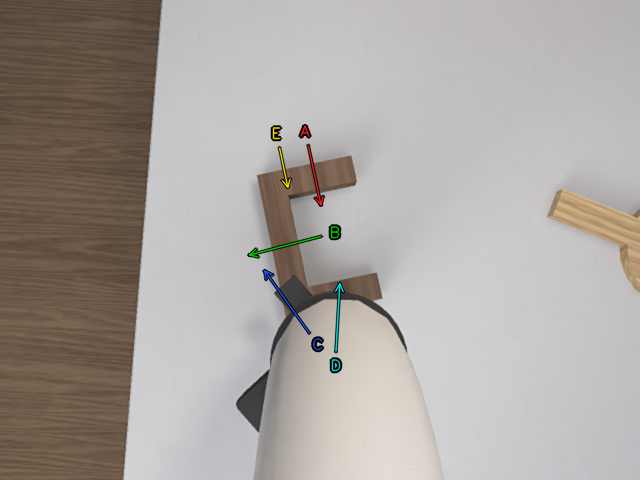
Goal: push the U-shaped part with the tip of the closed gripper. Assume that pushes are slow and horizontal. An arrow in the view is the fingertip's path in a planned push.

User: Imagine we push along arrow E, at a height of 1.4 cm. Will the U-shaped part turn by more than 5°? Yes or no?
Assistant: No
